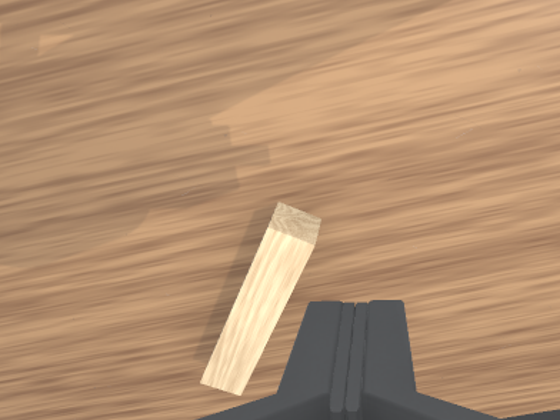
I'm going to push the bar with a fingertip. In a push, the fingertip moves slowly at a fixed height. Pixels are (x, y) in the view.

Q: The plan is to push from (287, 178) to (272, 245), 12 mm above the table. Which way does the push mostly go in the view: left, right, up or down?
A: down

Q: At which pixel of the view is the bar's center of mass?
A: (258, 303)

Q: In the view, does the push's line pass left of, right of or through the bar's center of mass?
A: Through it

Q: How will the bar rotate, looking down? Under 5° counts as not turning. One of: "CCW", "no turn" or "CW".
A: no turn
